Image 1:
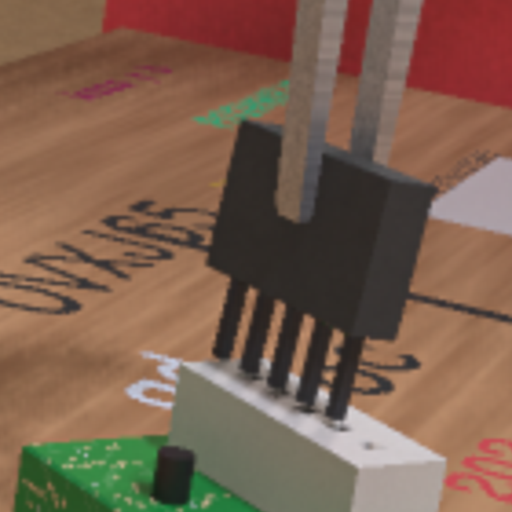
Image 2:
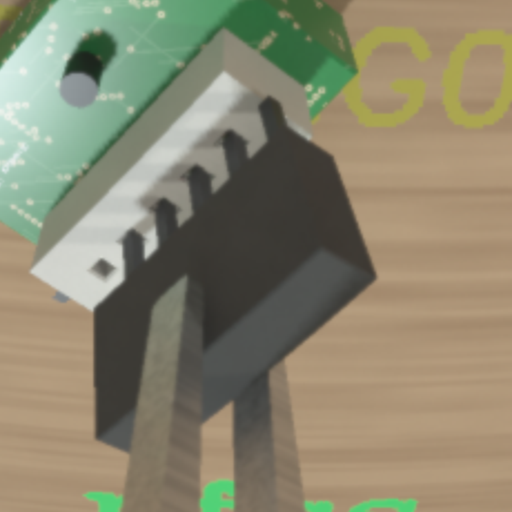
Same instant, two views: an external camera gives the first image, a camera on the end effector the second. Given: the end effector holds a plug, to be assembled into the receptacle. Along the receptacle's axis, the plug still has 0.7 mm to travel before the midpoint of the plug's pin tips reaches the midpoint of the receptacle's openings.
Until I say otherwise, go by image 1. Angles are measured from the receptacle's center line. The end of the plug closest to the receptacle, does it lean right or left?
It leans left.
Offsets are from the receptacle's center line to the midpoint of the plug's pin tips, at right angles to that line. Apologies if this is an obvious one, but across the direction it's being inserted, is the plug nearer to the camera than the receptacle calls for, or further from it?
further
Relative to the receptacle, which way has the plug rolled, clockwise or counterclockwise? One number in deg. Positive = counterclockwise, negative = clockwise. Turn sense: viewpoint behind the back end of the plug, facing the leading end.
-1
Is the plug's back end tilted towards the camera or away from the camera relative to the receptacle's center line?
Away
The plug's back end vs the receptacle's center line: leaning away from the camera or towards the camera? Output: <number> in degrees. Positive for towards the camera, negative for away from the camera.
-5
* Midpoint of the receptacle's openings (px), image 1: (308, 409)
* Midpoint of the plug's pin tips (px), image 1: (275, 387)
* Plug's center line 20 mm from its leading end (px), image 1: (305, 268)
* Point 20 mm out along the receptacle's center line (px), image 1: (328, 289)
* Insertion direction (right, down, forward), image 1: [-0.14, 0.95, 0.27]
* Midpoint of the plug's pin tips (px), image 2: (198, 175)
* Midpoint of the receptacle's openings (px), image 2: (164, 210)
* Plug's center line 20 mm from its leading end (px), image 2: (212, 263)
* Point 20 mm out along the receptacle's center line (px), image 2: (157, 292)
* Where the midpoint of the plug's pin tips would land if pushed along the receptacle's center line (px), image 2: (198, 173)
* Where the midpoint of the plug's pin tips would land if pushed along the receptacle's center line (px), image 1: (275, 391)
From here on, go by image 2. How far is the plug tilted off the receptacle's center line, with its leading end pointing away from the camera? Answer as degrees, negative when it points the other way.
-3
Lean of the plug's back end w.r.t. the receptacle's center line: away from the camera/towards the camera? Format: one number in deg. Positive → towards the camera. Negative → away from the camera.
-3
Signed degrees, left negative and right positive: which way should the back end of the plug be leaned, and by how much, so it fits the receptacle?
-6°
